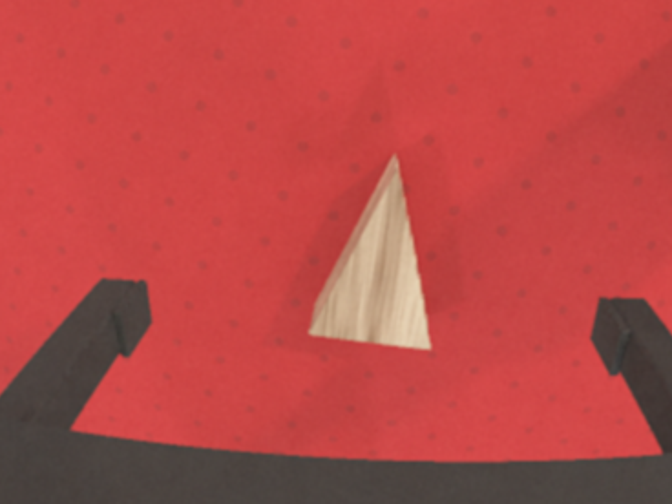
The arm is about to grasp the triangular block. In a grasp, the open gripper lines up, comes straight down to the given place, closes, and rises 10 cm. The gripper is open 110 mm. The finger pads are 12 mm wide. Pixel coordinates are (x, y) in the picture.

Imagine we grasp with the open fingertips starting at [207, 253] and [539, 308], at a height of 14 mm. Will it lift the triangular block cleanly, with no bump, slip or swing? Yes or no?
Yes
